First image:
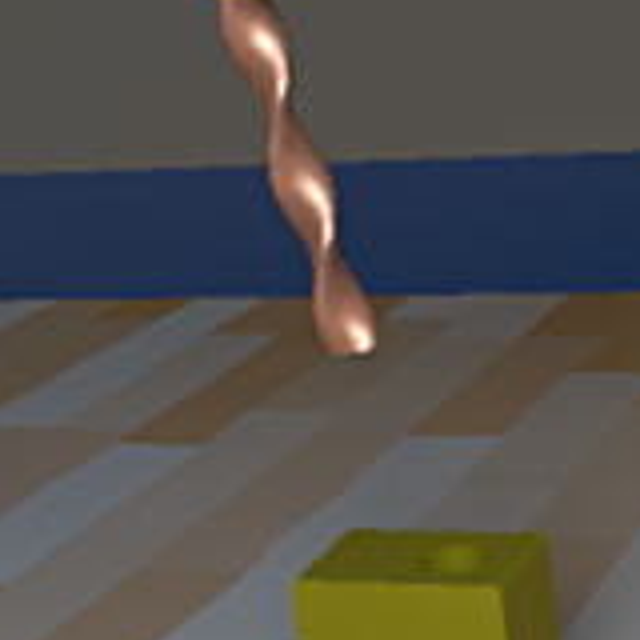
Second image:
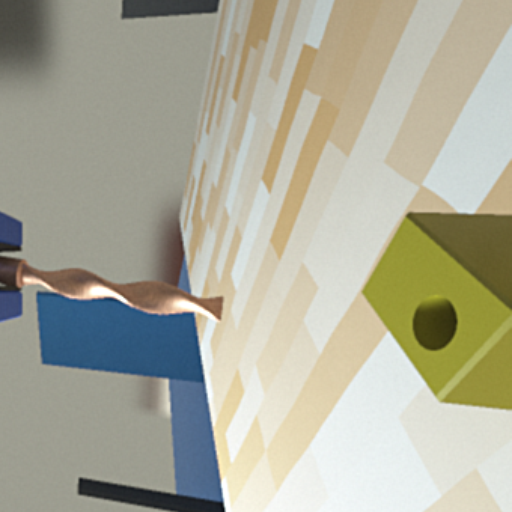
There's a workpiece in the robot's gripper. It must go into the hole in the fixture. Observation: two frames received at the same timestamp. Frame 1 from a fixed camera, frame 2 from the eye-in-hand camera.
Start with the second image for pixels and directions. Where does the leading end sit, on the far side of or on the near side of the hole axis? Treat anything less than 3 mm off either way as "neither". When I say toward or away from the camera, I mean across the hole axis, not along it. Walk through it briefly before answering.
The second image: leading end at (221, 308), hole at (433, 323)
The first image: leading end at (353, 349), hole at (454, 559)
Let g be the gap along the axis, d the offset away from the second image's camera, and s the offset downward in the second image
s ≈ 0.6 mm
In the second image it looks 44.2 mm out along the axis: 0.83 g + 0.56 d = 44.2
In the first image it looks -12.9 mm across the axis (right is positive): -0.97 d + 0.26 s = -12.9
Solving: g = 44.2 mm, d = 13.5 mm
=> far side
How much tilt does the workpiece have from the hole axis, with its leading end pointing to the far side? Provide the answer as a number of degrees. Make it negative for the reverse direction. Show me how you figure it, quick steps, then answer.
If it were straight, the workpiece would be seen about 76° from end-on
It's seen about 84° from end-on
Its tail end leans 84 - 76 = 8° to the far side, so its leading end points to the near side
=> -8
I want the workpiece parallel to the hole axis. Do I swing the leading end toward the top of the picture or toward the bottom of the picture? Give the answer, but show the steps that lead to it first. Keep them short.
Leading end at (221, 308)
50 mm back along its center line: (62, 280)
If it were straight, that would be at (56, 296)
The difference has a component of 16.1 px toward the top of the picture
At about 3.0 px/mm, that's 16.1 / 3.0 = 5.4 mm
Its tail end leans asin(5.4 / 50) = 6° that way, so its leading end points toward the bottom of the picture
=> up
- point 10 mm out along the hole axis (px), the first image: (448, 510)
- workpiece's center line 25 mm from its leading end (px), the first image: (311, 213)
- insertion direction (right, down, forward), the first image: [0.09, 0.92, 0.38]
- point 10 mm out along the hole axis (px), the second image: (385, 319)
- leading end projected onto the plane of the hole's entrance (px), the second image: (393, 322)
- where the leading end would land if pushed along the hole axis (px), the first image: (387, 576)
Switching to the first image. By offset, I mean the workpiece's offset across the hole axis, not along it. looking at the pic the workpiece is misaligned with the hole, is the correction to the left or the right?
to the right
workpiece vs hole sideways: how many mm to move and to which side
13.0 mm, right
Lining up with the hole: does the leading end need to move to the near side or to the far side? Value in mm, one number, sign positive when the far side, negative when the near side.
3.9
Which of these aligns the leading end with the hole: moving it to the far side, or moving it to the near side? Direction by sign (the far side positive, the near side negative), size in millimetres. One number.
3.9
